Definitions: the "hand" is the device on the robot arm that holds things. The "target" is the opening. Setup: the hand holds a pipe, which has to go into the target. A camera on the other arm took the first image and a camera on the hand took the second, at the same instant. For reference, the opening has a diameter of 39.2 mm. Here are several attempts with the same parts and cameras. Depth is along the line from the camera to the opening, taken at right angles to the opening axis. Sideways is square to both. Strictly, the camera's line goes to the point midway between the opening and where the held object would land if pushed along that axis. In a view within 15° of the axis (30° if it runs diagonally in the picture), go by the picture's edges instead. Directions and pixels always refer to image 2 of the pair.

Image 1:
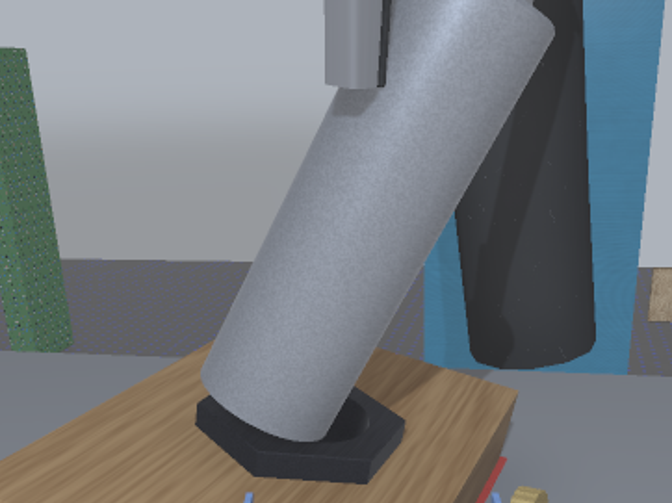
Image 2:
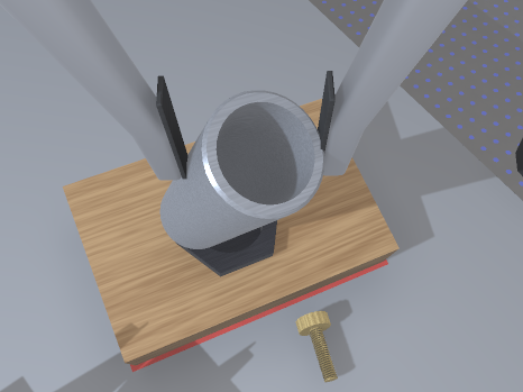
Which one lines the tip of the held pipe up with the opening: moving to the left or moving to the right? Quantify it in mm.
right, 17 mm

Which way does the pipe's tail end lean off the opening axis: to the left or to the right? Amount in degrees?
right, 13°

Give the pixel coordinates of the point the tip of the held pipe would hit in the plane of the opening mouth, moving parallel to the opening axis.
[197, 217]

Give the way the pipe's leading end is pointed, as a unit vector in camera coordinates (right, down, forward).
[-0.32, 0.05, 0.95]

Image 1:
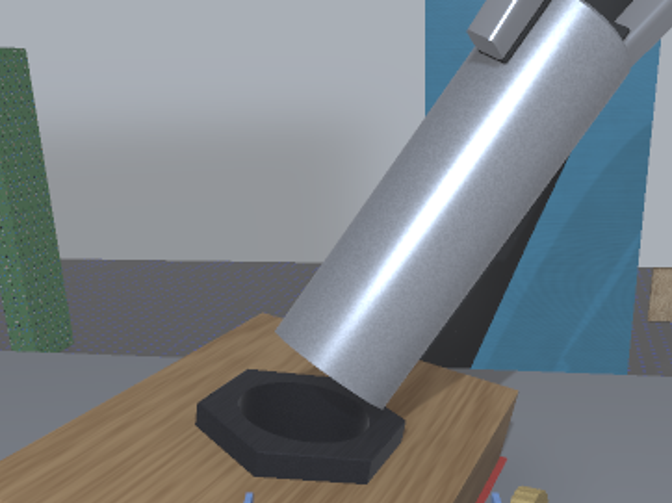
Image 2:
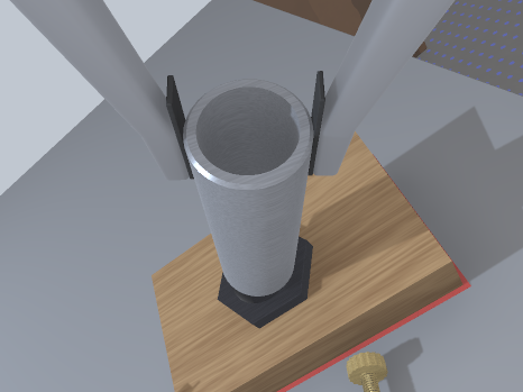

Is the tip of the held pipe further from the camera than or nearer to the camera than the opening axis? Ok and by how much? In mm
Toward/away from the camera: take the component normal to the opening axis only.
nearer, 5 mm

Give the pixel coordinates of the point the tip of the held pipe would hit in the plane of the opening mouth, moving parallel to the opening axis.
[269, 270]

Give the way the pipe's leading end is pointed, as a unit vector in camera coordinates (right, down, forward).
[0.01, 0.33, 0.94]

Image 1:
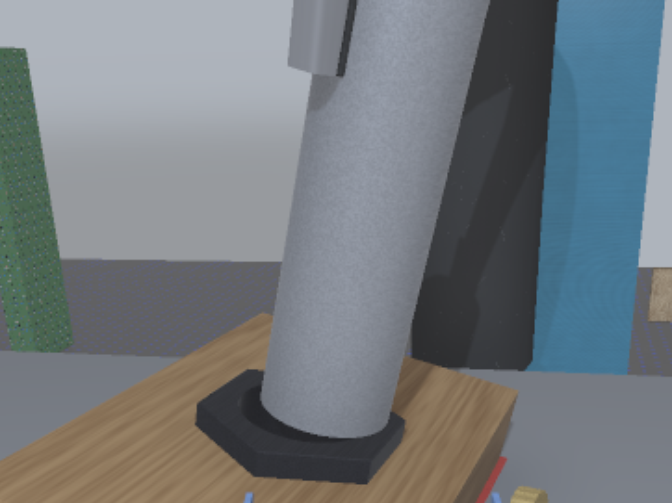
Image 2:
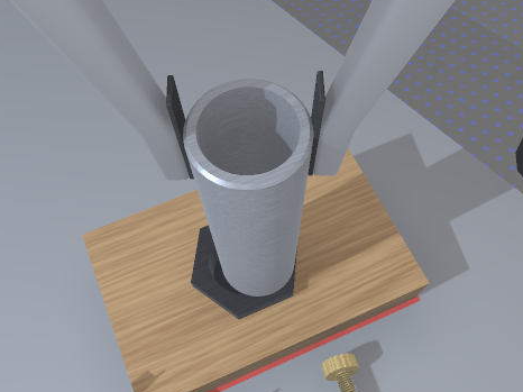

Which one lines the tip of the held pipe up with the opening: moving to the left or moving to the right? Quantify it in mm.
left, 7 mm

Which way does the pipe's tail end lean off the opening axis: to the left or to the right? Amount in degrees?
0°

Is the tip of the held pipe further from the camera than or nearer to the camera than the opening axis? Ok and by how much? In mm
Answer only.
nearer, 2 mm

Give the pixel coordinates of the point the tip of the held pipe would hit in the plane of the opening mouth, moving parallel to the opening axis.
[258, 261]

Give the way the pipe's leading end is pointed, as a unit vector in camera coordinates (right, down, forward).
[0.01, 0.33, 0.94]

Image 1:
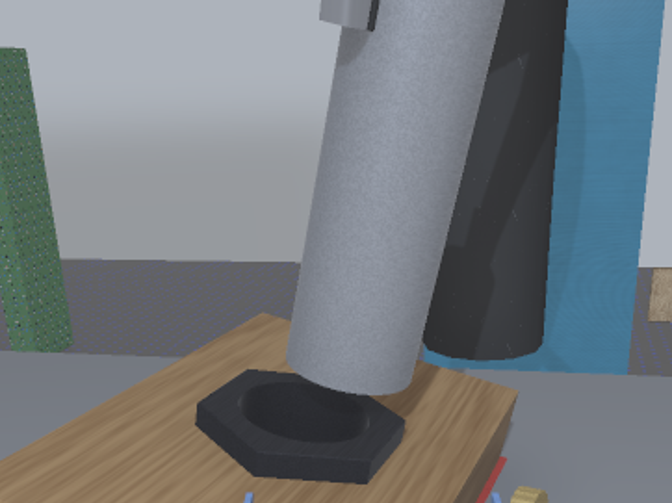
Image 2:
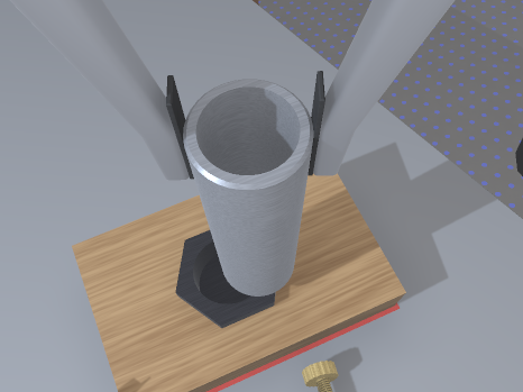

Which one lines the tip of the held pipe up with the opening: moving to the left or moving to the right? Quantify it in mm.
left, 17 mm

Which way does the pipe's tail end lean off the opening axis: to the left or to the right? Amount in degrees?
right, 1°

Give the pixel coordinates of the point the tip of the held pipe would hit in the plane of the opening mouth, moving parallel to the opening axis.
[258, 267]

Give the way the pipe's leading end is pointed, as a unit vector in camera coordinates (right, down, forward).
[0.01, 0.33, 0.94]
